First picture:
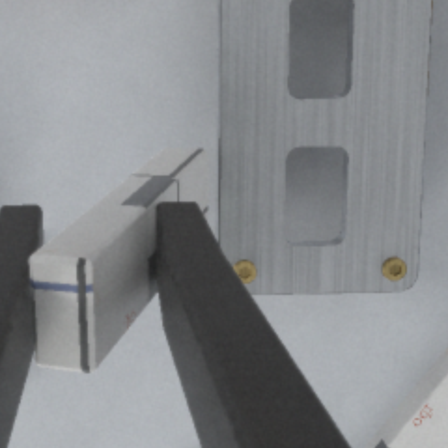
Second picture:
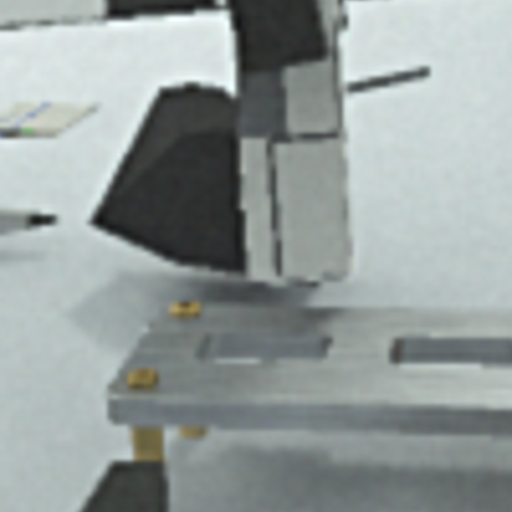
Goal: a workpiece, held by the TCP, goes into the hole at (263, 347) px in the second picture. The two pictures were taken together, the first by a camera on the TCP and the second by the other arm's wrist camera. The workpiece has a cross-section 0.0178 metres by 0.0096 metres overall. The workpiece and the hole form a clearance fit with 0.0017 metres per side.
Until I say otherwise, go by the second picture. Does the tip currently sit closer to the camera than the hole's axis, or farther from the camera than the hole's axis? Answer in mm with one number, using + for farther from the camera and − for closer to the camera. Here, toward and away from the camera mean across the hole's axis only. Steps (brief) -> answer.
The second picture: tip at (303, 281), hole at (263, 347)
The first picture: tip at (186, 189), hole at (316, 196)
Let g be the gap along the axis, d the offset away from the second picture's camera, and s the offset to the right in the second picture
s ≈ 7.1 mm
In the second picture it looks 11.3 mm out along the axis: 0.94 g + 0.35 d - 0.01 s = 11.3
In the first picture it looks 16.1 mm across the axis (down is positive): 0.78 d - 0.63 s = 16.1
Solving: g = 2.3 mm, d = 26.4 mm
=> 26.4

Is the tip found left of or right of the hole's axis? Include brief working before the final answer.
Tip at (303, 281), hole at (263, 347)
Gap along the axis ≈ 2.1 mm
Pushed straight in, it lands at (304, 292)
Its miss has a component of 42.4 px right
Scale that way ≈ 5.96 px/mm
Offset = 42.4 / 5.96 = 7.1 mm
=> Right

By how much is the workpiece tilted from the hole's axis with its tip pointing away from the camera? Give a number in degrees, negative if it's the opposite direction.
-20
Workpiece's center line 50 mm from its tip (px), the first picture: (109, 267)
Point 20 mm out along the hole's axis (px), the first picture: (338, 216)
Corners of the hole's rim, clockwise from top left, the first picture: (286, 147), (349, 145), (345, 245), (284, 246)
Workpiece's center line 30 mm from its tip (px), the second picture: (292, 108)
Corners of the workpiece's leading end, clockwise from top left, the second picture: (255, 283), (345, 277), (351, 278), (263, 284)
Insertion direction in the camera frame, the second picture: [0.02, 0.92, 0.39]
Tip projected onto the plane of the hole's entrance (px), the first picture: (185, 187)

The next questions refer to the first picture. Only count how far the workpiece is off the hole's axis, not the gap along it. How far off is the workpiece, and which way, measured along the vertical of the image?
1.9 mm toward the top
